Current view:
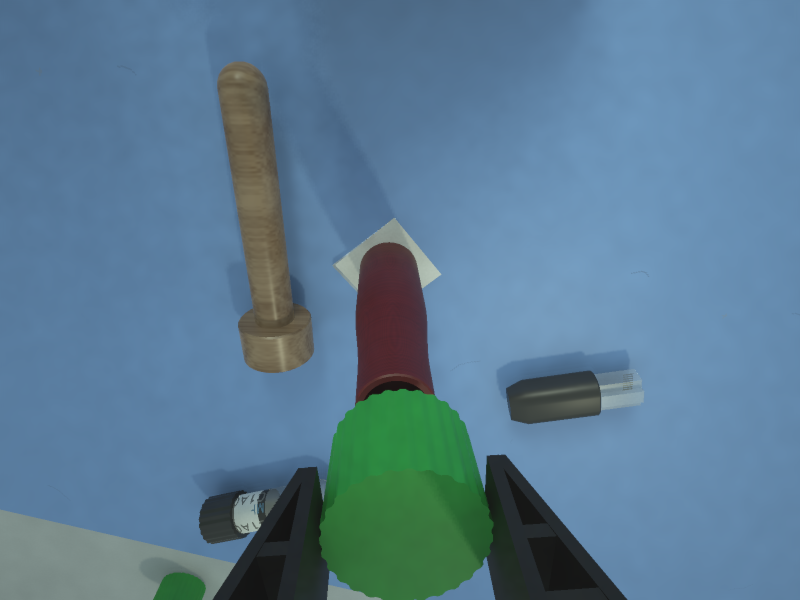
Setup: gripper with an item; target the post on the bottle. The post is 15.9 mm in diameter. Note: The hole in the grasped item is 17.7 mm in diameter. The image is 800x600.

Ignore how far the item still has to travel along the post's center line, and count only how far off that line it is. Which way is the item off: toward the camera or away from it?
Toward the camera, 1.9 mm.

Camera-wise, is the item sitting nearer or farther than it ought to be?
nearer

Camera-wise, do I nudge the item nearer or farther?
farther

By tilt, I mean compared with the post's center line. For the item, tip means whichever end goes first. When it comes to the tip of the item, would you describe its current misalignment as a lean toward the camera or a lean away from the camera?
Away

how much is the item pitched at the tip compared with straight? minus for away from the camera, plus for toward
-5.0°
